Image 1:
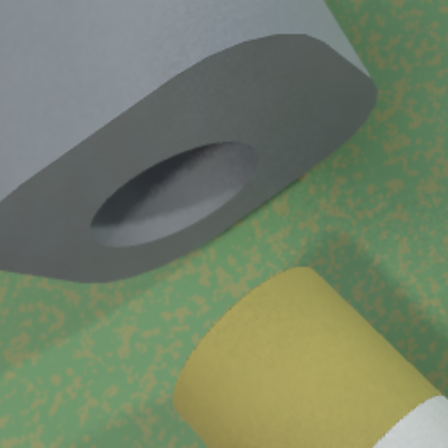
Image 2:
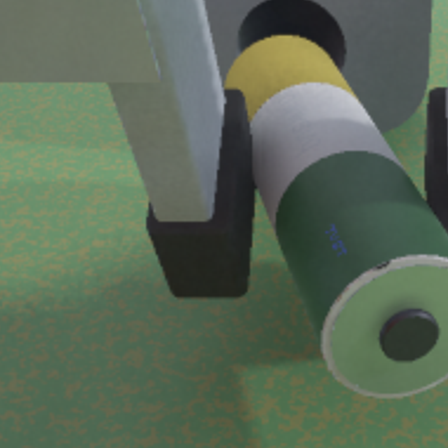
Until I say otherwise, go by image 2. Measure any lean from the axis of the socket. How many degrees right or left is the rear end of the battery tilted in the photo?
16.2° right.

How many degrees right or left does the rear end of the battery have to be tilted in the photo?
16.2° left.

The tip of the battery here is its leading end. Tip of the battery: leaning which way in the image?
Left
